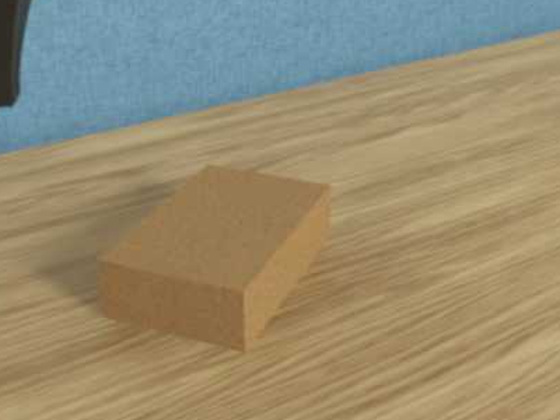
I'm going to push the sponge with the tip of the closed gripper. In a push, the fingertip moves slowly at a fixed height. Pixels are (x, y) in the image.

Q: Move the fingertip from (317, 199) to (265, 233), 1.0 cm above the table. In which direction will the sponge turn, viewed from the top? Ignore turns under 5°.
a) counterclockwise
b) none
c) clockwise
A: b

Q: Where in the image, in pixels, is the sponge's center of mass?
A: (224, 247)
